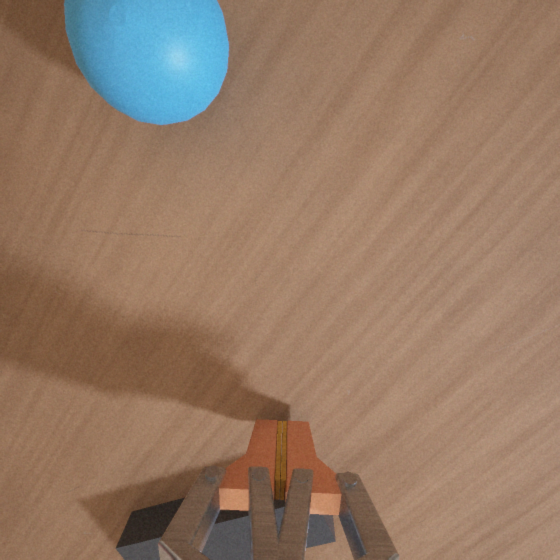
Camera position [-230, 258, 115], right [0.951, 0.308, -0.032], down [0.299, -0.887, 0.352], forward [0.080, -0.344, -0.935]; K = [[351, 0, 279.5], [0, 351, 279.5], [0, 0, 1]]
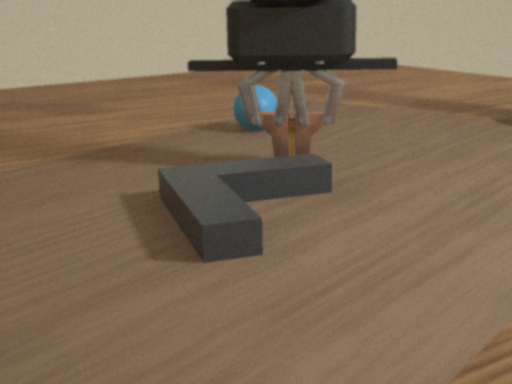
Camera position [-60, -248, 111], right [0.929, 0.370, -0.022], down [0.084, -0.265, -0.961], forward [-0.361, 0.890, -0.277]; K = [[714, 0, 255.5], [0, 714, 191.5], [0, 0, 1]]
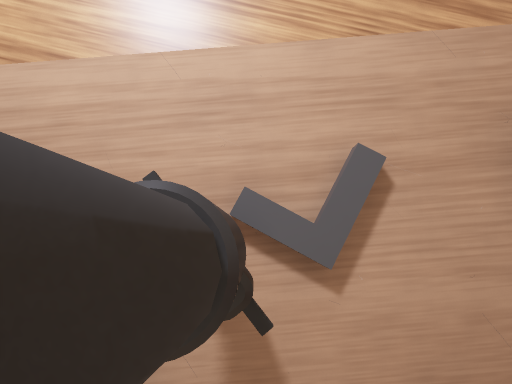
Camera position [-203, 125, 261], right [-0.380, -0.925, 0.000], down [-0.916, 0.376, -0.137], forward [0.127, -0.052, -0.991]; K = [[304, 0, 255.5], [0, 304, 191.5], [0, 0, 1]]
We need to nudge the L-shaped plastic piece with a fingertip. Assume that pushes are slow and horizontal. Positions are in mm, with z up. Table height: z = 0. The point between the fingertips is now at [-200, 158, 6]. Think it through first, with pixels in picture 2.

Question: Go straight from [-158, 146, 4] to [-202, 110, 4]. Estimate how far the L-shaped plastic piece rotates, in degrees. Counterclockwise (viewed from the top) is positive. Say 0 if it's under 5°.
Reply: Center of mass: [231, 194]
Path: [353, 174] to [260, 183]
Looking along the push, its line passes 28 mm right of the center of mass.
Pushing on the right turns it counterclockwise.
Answer: 21
